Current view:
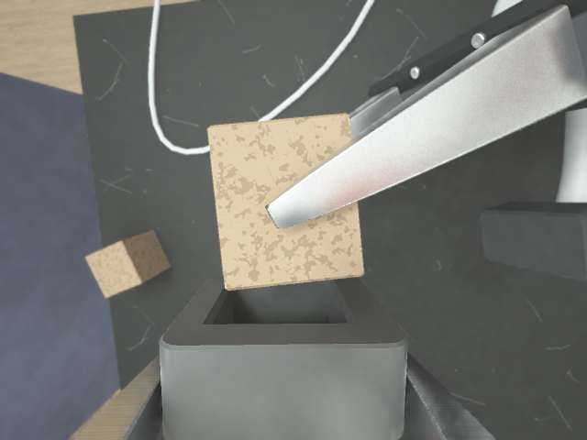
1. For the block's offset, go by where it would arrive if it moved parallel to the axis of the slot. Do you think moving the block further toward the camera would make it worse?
Yes
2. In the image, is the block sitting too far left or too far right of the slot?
Right
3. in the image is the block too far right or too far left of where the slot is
too far right
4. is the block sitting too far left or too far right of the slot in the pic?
too far right
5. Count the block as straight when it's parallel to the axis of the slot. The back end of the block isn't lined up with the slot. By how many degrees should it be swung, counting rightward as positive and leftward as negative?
+6°
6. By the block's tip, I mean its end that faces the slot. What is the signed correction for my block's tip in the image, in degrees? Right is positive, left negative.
-6°
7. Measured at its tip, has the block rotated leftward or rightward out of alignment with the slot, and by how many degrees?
Rightward, 6°
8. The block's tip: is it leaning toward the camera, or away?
toward
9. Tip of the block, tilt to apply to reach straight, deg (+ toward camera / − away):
-4°
